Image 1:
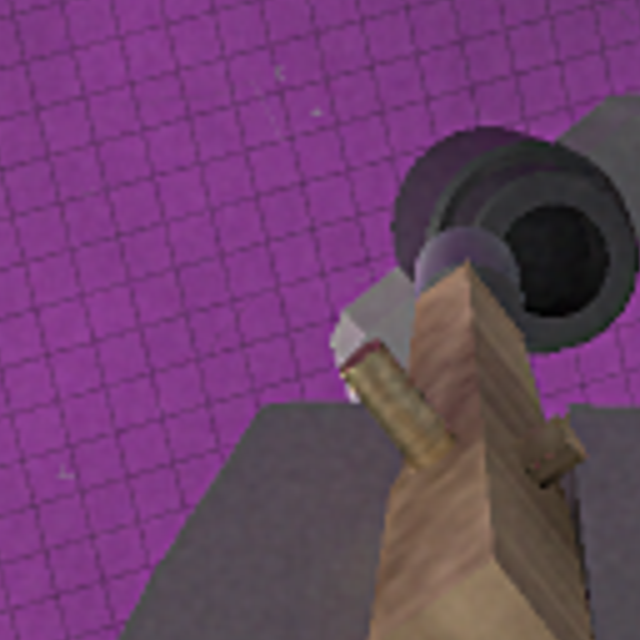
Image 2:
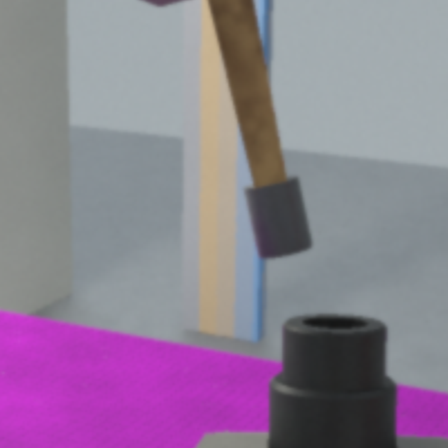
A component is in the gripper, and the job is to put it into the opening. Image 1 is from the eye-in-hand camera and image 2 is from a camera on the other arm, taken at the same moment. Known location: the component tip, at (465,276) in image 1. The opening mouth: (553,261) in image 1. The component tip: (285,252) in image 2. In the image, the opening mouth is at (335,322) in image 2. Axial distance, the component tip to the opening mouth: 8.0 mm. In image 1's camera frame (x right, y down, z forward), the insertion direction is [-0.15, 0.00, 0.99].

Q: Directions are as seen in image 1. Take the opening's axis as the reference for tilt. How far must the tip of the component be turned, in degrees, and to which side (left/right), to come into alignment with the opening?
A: 10 degrees, left
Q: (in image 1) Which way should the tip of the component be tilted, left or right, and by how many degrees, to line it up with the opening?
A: Left, 10 degrees
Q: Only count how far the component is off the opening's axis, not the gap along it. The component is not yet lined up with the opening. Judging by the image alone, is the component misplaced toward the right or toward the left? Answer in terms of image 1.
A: Toward the left
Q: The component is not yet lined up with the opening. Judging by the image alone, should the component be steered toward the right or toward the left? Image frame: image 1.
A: Toward the right
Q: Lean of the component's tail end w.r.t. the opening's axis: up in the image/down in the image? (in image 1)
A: down
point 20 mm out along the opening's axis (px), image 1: (622,298)
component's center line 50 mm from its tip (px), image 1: (488,558)
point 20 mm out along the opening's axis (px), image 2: (339,160)
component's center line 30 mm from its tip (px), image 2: (235,17)
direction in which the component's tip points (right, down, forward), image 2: [0.21, 0.97, 0.14]
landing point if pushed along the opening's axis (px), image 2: (284,314)
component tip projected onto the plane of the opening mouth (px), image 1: (444,261)
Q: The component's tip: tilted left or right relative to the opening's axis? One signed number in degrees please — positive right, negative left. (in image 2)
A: +13
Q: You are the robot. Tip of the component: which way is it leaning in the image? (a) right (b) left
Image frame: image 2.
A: a
